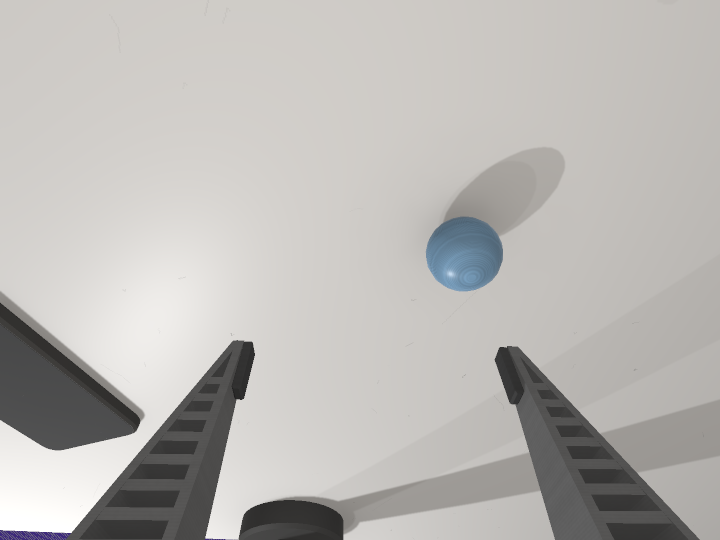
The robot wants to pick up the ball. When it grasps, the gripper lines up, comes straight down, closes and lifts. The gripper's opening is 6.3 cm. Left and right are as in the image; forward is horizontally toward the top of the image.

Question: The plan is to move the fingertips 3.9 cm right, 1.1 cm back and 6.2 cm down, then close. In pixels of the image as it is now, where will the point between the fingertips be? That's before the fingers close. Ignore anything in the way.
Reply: [466, 249]

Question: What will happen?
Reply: It's held firmly, and lifts cleanly.
